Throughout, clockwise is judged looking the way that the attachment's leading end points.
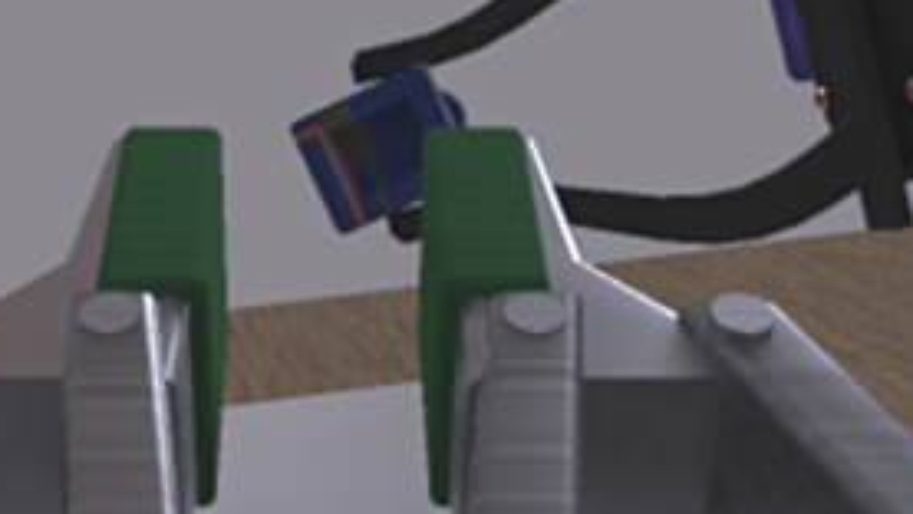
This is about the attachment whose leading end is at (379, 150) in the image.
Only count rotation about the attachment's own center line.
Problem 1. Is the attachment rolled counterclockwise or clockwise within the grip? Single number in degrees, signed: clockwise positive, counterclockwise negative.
+12
